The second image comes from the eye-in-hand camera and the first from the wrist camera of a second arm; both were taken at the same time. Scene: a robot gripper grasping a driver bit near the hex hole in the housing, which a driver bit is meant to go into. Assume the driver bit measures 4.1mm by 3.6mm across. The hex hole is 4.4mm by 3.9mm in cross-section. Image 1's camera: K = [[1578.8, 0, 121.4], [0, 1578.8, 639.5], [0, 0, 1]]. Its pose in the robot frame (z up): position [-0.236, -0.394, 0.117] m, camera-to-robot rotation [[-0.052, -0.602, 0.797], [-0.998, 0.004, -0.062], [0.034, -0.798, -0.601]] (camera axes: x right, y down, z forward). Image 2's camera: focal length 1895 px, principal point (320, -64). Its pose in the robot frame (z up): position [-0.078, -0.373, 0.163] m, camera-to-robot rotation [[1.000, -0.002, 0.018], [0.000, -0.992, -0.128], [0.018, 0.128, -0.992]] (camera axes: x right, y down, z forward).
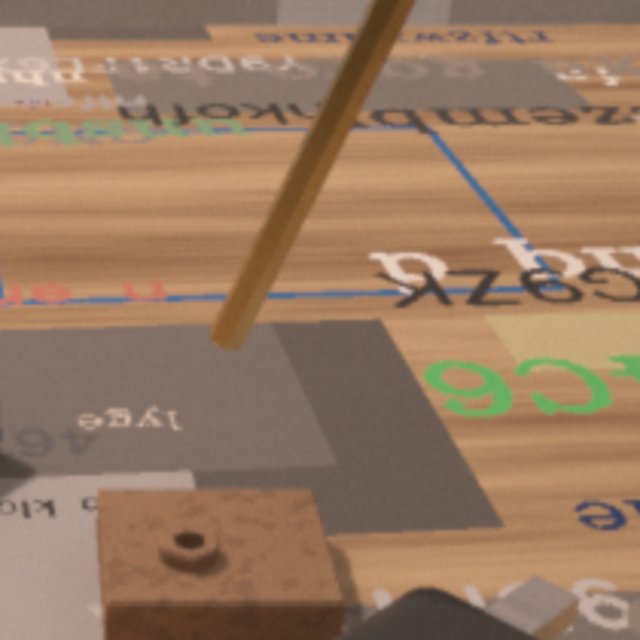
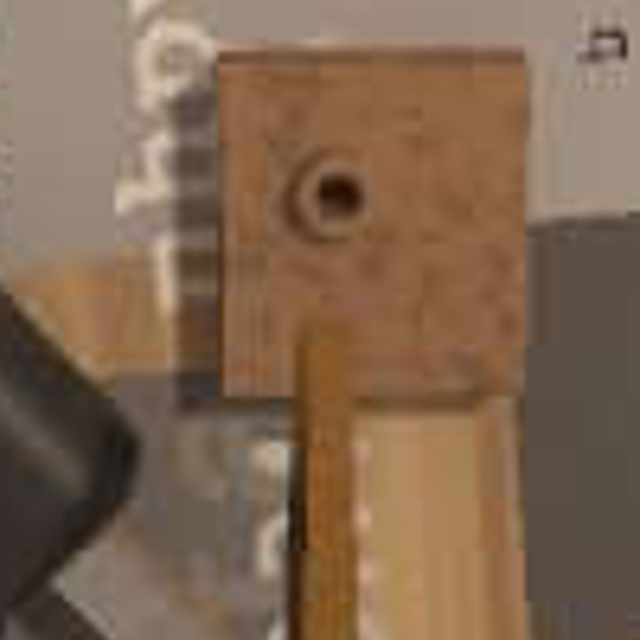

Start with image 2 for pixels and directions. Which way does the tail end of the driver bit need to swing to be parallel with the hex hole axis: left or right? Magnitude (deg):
3 deg right

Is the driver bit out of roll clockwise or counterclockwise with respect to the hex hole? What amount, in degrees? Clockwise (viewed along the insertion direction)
Hard to tell from this view: probably between 7 deg clockwise and 23 deg counterclockwise. I'd look again from closer, or from another side.

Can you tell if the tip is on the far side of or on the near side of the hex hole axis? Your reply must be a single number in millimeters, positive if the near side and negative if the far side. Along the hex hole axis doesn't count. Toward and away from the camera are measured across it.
-1.8

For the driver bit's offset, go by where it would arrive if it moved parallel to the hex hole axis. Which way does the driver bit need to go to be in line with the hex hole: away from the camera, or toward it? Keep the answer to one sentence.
It needs to go toward the camera.

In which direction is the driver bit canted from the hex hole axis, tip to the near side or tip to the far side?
Near side

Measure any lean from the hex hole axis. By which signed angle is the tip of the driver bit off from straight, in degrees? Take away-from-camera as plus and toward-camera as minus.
-20°

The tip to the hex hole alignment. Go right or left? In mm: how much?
1.8 mm right

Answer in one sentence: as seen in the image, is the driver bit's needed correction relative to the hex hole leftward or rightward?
Its needed correction is rightward.
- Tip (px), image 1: (223, 342)
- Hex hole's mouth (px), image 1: (189, 540)
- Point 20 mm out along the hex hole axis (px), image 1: (200, 396)
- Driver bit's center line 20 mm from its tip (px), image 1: (303, 182)
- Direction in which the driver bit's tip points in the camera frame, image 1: [-0.38, 0.73, 0.57]
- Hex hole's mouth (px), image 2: (338, 197)
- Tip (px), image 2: (325, 332)
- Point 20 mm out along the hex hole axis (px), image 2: (345, 271)
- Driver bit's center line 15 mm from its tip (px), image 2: (322, 491)
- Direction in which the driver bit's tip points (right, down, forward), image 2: [0.01, -0.46, 0.89]
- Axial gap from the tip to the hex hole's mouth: 27.6 mm
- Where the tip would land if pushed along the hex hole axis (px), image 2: (318, 221)
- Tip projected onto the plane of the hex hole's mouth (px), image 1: (207, 547)
